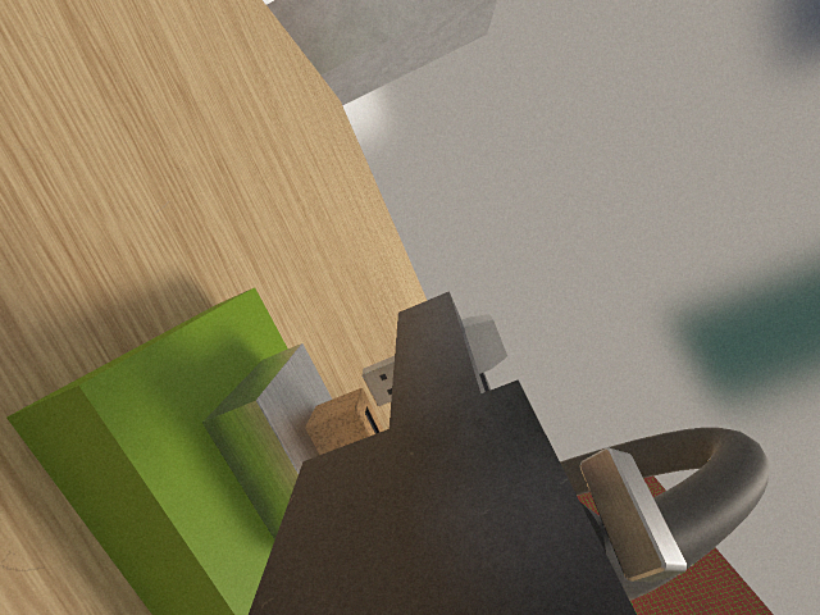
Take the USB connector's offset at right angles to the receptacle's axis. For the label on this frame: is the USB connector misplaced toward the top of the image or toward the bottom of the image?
Top
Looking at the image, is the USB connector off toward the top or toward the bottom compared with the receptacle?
It's off toward the top of the image.
